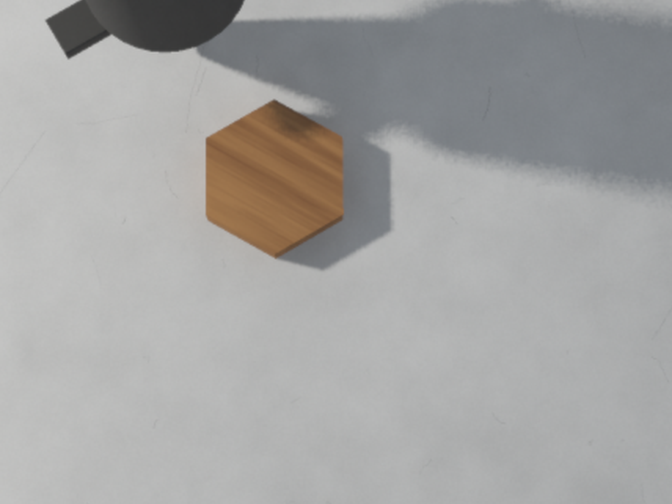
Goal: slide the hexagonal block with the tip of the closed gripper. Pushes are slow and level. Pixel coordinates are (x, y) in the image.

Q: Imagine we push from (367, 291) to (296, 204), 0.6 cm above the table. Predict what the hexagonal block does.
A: It slides along with almost no turn.

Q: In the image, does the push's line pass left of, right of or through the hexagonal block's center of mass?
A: Through it

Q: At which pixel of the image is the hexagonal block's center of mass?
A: (274, 179)

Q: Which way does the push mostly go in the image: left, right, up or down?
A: up
